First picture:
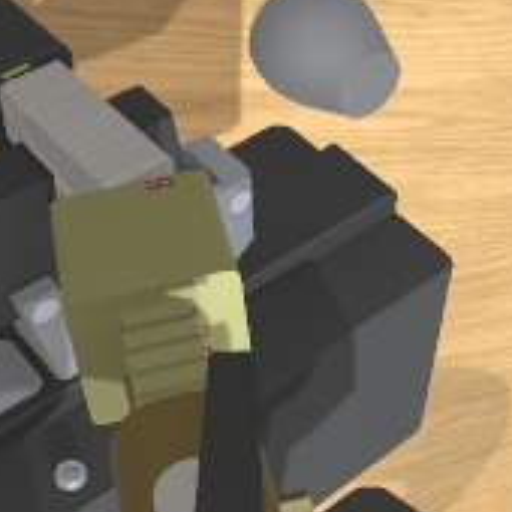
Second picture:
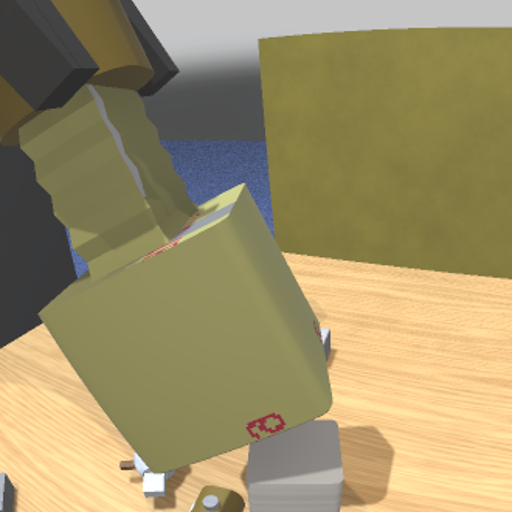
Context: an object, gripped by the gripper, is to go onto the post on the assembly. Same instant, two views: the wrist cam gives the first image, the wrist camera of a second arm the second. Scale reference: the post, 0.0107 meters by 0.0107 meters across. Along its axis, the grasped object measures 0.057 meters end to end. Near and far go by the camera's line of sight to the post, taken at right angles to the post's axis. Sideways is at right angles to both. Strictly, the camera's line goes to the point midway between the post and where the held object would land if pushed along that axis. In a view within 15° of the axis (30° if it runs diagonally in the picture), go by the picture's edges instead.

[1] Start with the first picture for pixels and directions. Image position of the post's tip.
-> (143, 202)

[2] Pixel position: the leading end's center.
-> (140, 243)

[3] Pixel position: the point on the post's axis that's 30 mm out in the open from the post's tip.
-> (286, 335)

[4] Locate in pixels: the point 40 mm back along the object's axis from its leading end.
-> (194, 490)

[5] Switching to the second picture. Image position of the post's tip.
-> (294, 450)

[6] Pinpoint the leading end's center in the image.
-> (243, 393)

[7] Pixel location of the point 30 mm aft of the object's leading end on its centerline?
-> (102, 150)

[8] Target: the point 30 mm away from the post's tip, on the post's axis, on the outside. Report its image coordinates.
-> (294, 203)

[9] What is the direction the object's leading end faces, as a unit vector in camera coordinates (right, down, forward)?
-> [0.45, 0.88, 0.18]

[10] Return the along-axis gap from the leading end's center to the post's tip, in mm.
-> 7.4 mm

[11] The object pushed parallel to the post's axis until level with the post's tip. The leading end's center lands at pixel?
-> (247, 439)

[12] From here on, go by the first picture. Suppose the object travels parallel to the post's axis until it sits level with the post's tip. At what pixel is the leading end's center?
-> (108, 211)

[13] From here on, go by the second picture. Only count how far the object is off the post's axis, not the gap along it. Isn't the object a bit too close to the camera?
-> No

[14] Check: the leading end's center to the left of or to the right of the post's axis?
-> left

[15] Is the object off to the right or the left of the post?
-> It's off to the left.

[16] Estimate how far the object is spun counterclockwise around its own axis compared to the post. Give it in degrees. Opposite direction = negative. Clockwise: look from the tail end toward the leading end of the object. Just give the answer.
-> +3

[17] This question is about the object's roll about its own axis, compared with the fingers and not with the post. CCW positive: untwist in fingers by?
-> -6°

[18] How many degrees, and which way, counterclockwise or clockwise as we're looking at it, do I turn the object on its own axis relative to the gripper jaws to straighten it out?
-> 6 degrees clockwise

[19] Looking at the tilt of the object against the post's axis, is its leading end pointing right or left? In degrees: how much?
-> right, 26°

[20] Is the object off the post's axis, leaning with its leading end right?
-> yes

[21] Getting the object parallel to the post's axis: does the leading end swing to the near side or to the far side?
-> far side

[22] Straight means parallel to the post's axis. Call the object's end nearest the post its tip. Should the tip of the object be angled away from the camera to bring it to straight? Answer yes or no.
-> yes

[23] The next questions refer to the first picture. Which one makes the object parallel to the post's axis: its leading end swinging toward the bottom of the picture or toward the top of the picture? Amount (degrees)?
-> down, 21°

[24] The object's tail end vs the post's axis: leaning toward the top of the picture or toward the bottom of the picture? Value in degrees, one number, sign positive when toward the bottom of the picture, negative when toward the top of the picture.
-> +21

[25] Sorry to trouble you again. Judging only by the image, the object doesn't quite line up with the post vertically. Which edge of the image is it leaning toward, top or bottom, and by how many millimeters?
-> Bottom, 4.2 mm
